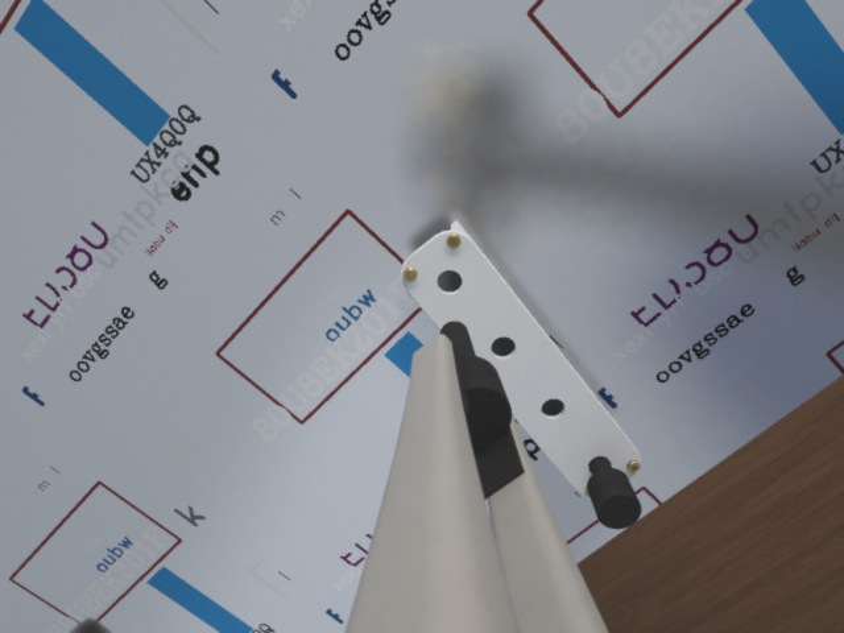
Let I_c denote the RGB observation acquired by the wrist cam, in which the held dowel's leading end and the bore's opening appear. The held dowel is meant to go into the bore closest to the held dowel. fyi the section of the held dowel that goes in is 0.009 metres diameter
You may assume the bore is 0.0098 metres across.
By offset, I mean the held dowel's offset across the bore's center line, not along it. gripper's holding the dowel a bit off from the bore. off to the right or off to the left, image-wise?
to the right
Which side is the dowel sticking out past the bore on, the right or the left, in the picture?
right
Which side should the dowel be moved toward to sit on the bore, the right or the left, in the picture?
left
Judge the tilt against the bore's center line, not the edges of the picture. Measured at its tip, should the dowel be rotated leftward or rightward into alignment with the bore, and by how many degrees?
Rightward, 5°
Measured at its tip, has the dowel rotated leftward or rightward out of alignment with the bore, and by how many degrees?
Leftward, 5°
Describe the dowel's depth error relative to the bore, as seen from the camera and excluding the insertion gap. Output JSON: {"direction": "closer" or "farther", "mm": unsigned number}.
{"direction": "farther", "mm": 3.4}
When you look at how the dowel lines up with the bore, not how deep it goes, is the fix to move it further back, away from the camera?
No
